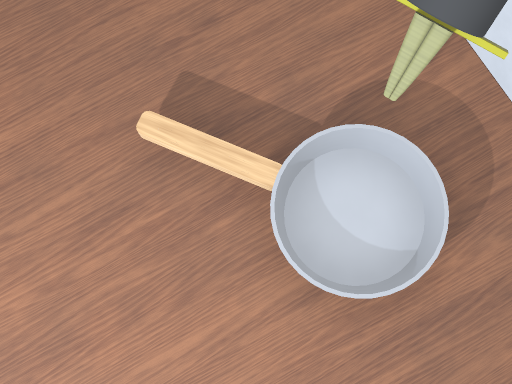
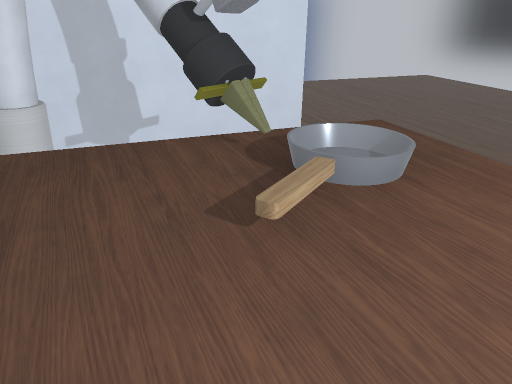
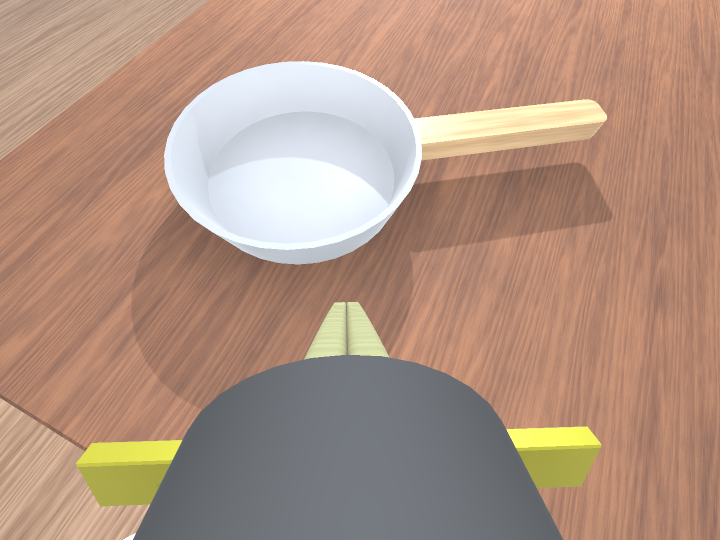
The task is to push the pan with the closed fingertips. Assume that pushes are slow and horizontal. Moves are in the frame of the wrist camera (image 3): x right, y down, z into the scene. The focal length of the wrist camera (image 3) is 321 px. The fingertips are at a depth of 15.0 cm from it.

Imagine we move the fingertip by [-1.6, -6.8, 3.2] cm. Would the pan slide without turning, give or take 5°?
Yes.
